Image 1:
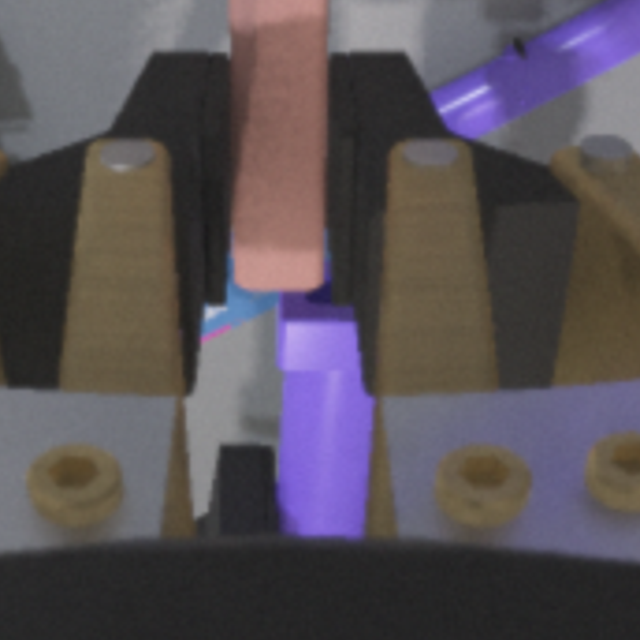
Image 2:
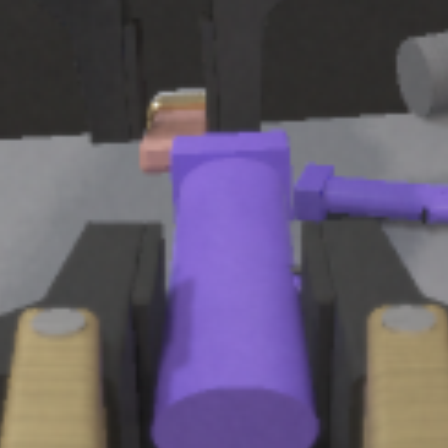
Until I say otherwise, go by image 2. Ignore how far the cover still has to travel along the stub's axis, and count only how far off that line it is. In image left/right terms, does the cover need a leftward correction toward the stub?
Yes
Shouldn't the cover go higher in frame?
Yes
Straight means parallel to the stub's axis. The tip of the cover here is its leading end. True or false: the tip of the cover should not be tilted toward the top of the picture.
True
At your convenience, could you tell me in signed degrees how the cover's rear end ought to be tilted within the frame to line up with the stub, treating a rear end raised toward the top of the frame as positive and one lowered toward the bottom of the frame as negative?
+12°
